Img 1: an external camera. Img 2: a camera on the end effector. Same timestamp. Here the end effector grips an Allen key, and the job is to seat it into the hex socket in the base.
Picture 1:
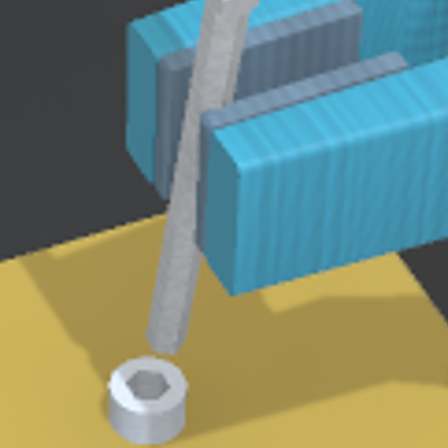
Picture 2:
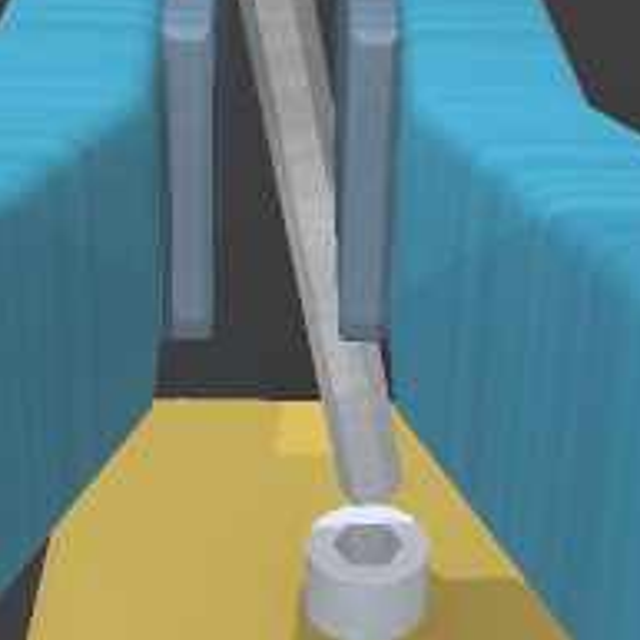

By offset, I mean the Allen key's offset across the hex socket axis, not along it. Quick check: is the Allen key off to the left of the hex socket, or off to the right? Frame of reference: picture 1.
It's off to the right.

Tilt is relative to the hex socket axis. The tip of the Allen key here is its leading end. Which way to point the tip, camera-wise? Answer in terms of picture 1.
Toward the camera.

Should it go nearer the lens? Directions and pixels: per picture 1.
Yes

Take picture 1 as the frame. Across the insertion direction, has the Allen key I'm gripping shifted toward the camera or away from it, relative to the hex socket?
It has shifted away from the camera.

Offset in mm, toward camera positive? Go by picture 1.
-0.9 mm

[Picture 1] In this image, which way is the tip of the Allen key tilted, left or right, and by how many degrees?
Left, 4.9 degrees

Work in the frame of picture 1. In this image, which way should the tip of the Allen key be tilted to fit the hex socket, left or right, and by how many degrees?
Right, 4.9 degrees
